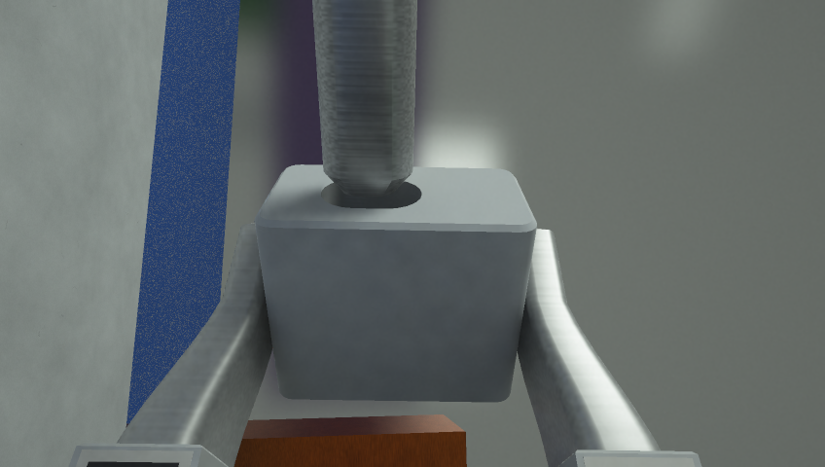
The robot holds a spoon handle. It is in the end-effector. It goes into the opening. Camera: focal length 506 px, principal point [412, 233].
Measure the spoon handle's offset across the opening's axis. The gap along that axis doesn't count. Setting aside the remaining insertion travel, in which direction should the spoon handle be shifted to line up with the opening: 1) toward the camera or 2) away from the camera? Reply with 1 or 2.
2
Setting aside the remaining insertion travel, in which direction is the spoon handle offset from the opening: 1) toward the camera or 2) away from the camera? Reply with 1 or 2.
1
